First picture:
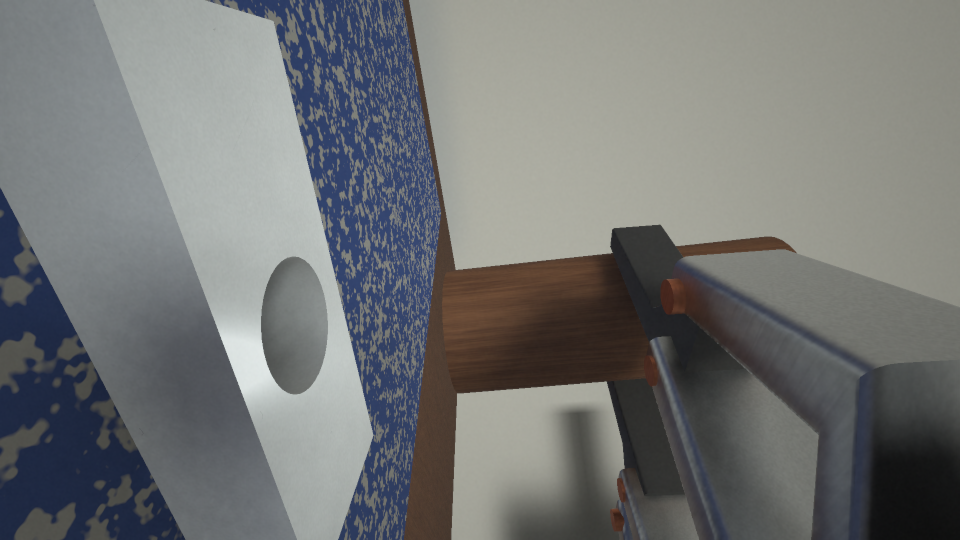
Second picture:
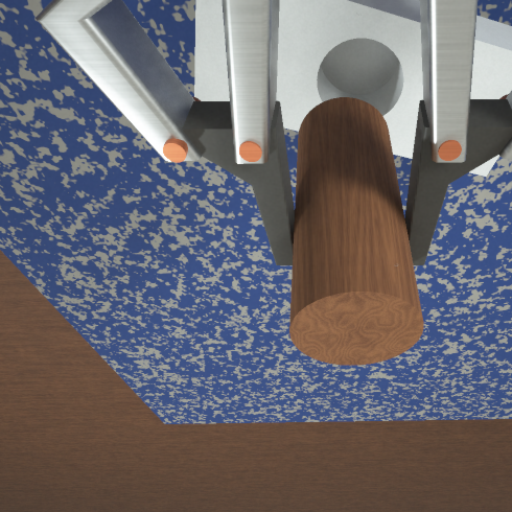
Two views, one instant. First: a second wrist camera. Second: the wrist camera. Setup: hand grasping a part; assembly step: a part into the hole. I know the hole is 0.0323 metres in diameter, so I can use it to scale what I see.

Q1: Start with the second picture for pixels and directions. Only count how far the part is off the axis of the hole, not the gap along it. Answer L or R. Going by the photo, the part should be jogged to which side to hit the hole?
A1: R
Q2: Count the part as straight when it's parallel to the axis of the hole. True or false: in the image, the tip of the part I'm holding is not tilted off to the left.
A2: False
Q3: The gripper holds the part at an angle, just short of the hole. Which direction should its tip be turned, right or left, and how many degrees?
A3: Right, 3 degrees
